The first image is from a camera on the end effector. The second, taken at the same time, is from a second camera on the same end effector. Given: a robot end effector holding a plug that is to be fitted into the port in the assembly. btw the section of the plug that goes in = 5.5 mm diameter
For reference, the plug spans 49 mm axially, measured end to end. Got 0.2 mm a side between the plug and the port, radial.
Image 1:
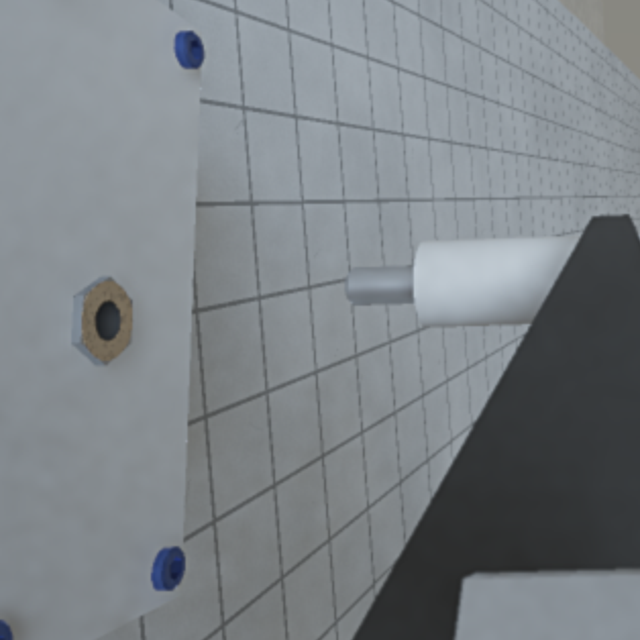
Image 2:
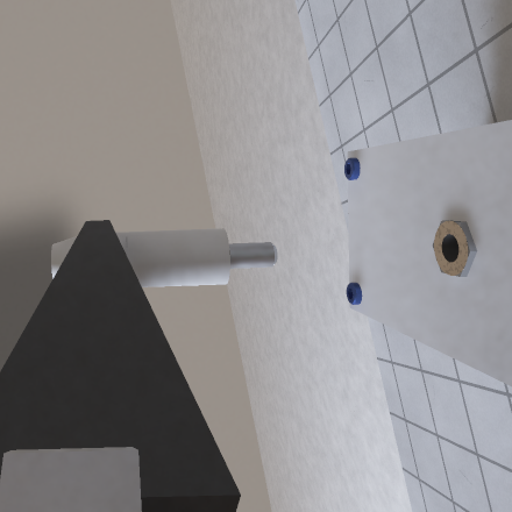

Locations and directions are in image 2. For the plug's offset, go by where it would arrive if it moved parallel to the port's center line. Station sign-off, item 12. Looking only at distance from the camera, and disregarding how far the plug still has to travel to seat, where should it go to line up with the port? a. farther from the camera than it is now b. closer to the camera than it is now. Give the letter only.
b
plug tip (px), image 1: x=349, y=286
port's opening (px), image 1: x=108, y=320
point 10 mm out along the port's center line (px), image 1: x=175, y=318
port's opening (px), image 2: x=450, y=248
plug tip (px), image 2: x=274, y=254
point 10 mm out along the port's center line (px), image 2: x=401, y=250
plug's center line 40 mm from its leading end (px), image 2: x=92, y=260
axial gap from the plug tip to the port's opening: 35 mm
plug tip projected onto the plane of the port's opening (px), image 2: x=440, y=247
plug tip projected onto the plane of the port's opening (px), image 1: x=108, y=296
